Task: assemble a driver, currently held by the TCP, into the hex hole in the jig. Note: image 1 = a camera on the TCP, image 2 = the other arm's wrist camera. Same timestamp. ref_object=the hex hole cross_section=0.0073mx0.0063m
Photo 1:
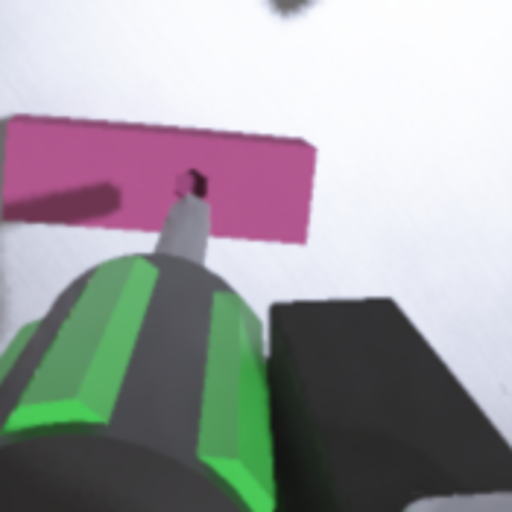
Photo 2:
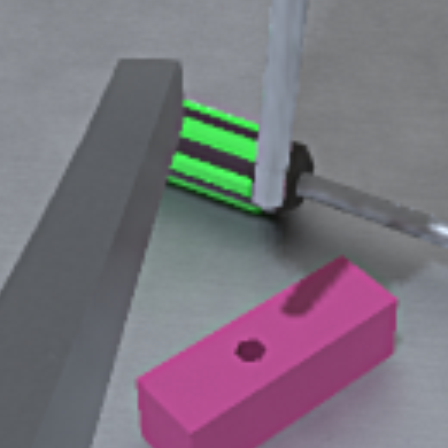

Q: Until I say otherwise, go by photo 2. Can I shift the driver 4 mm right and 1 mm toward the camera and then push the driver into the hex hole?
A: Not yet. That move goes the wrong way. Swing the driver's back end 5.4 deg left and 3.9 deg toward the camera, pivoting on its tip. Turn it 7.2 deg clockwise, as seen from its back end. Shift the driver 4 mm left and 1 mm toward the camera. Then guide it straight in.
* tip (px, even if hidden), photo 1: [190, 214]
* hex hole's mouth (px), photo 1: [191, 186]
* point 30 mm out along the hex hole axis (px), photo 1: [204, 213]
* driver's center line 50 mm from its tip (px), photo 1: [172, 283]
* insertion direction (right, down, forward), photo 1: [-0.03, -0.30, 0.95]
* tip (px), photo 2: [267, 200]
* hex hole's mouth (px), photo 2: [250, 350]
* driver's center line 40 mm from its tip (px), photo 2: [286, 30]
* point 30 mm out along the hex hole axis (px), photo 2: [249, 251]
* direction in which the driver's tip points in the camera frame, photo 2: [-0.13, 0.85, 0.50]
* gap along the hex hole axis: 43 mm
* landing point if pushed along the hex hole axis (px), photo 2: [268, 347]
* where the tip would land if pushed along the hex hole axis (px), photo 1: [174, 175]
